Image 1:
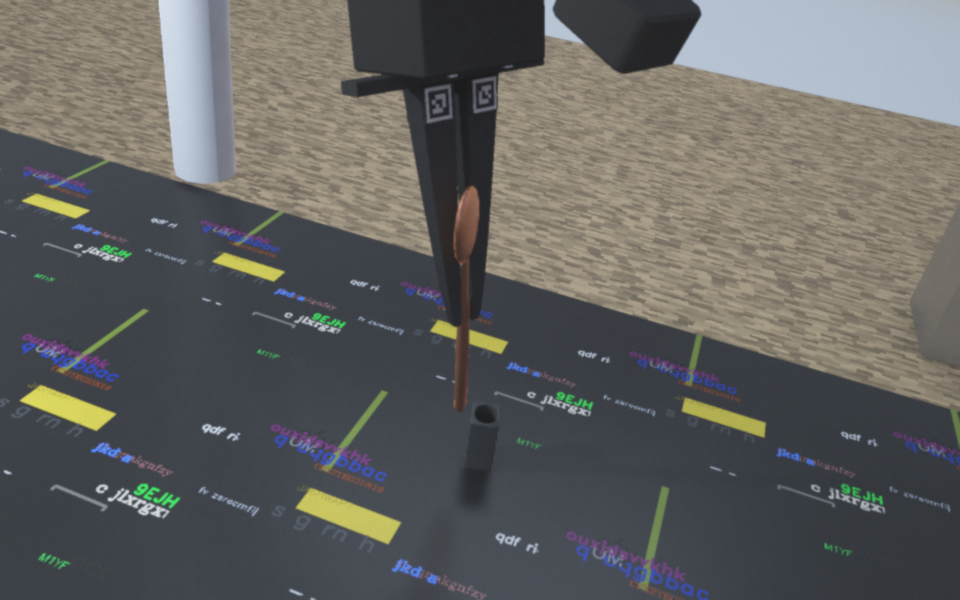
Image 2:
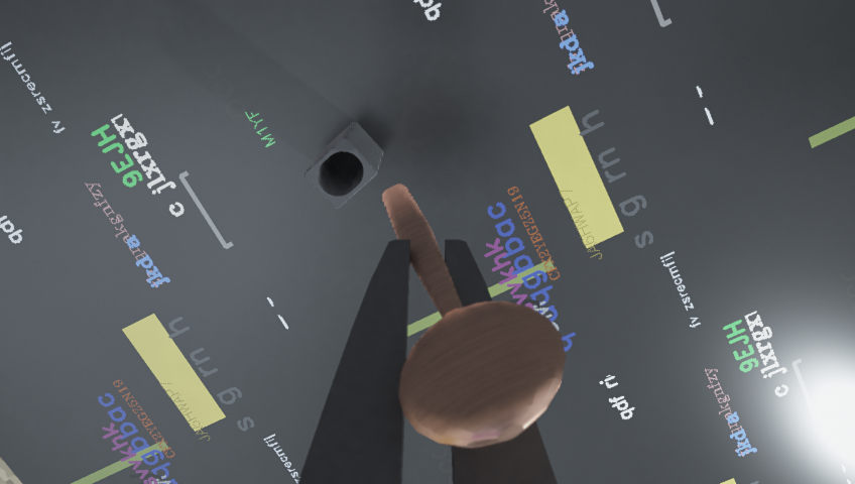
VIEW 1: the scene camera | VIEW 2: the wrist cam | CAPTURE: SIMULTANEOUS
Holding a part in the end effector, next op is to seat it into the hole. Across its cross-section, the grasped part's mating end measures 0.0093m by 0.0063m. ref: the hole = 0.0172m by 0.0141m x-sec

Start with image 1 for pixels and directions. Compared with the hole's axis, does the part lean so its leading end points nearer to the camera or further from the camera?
Further
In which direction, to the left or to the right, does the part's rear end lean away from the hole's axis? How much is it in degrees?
Left, 4 deg
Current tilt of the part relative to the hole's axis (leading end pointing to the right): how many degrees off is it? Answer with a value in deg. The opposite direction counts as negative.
4
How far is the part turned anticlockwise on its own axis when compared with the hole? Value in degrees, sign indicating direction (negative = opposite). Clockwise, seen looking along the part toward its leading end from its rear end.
-16
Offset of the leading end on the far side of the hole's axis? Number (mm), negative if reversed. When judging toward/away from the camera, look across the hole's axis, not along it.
-12.0
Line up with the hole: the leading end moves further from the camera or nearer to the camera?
Further
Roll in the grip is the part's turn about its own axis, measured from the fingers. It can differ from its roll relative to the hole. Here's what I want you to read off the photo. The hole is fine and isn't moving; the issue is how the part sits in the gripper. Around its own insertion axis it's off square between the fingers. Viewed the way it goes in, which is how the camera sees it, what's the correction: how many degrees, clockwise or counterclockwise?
26 degrees clockwise
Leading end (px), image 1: (460, 408)
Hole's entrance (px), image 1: (486, 413)
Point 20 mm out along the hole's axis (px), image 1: (490, 388)
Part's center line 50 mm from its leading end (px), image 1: (462, 348)
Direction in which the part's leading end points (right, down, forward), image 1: [-0.04, 0.75, 0.66]
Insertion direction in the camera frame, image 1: [-0.12, 0.83, 0.55]
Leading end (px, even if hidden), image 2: (394, 192)
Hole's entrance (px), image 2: (340, 174)
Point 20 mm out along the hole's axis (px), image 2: (333, 187)
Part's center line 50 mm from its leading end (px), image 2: (412, 230)
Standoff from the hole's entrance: 11.3 mm
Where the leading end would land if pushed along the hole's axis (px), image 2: (395, 184)
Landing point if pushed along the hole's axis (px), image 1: (458, 422)
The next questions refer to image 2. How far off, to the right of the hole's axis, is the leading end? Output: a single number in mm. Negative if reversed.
19.5
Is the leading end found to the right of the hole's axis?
Yes
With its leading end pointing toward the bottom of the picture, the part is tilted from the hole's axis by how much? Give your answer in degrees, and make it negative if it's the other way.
2
